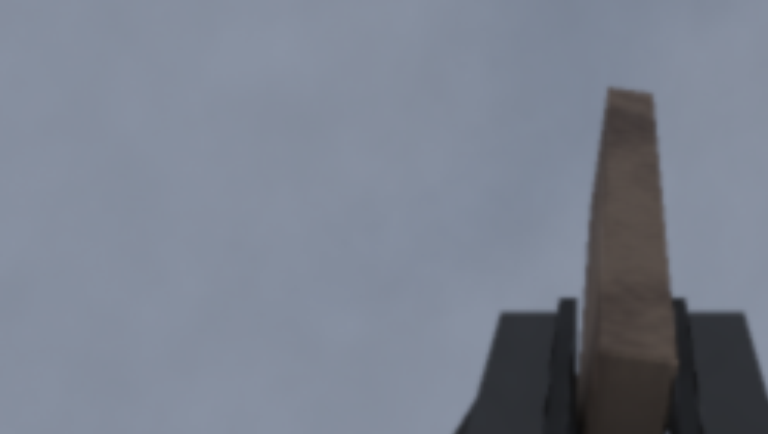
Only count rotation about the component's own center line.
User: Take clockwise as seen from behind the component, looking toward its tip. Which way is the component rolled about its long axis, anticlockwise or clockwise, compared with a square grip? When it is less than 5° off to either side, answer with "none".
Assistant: clockwise
